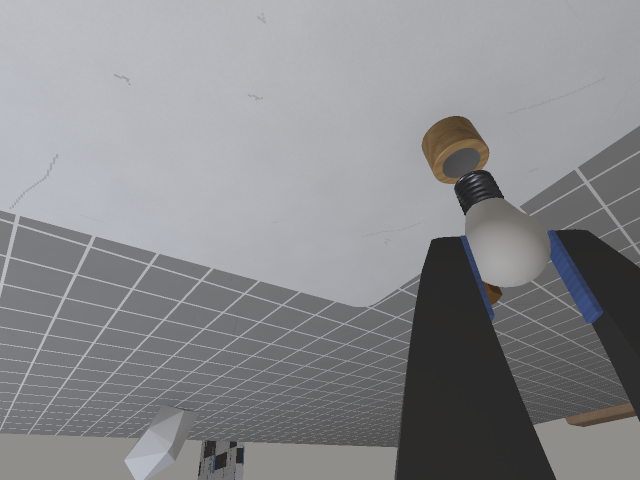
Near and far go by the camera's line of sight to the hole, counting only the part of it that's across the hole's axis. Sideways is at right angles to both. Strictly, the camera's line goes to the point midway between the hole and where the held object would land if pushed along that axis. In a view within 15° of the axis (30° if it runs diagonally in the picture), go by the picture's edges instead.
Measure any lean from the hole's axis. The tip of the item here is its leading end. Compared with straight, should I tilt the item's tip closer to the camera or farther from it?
Farther from the camera.
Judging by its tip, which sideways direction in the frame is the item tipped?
Right
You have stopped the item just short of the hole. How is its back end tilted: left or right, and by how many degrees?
Left, 3°
